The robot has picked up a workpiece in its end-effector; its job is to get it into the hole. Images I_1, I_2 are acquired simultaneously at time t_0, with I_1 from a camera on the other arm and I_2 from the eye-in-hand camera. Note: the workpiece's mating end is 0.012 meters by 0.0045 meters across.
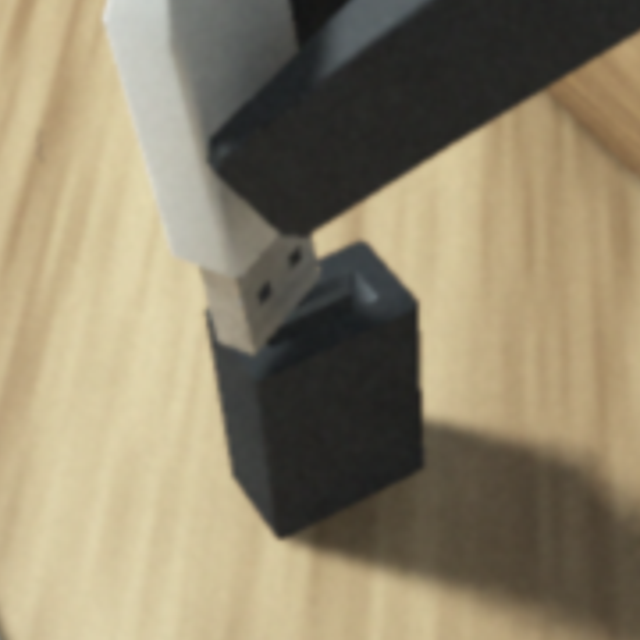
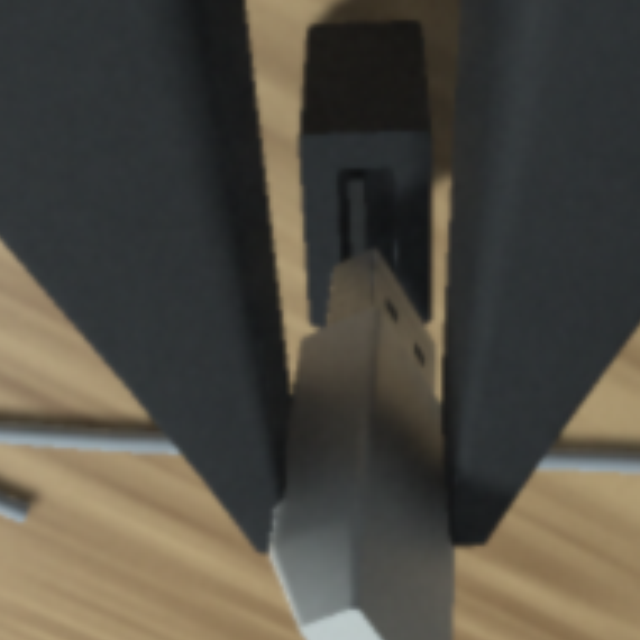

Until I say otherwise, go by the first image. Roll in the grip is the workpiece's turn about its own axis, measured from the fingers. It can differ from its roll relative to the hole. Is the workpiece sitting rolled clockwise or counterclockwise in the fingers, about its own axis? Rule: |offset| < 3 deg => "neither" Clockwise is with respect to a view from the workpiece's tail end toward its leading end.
counterclockwise
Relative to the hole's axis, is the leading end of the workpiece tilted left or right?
right
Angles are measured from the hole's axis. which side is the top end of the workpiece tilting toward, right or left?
left
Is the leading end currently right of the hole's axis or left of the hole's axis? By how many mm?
4.1 mm left
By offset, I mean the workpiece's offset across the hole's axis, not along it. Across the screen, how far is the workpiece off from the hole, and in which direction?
4.1 mm to the left
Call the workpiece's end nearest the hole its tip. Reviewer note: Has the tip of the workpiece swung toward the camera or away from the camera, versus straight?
The tip has swung 2° toward the camera.
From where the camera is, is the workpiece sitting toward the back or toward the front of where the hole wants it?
front
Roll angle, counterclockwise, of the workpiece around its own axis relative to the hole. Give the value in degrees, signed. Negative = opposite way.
27
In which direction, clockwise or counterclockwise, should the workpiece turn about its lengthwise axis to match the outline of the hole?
clockwise
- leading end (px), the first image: [270, 309]
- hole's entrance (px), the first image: [312, 307]
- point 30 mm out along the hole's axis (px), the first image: [289, 74]
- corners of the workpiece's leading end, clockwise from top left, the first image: [285, 263], [322, 277], [255, 357], [217, 342]
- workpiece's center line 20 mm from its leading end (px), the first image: [233, 154]
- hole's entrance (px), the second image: [367, 233]
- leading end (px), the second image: [386, 306]
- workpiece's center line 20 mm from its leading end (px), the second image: [375, 442]
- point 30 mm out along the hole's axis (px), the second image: [369, 416]
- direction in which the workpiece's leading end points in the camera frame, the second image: [0.07, -0.69, 0.72]
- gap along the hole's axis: 4.1 mm
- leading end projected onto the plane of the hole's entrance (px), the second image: [385, 285]
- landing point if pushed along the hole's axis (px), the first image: [274, 337]
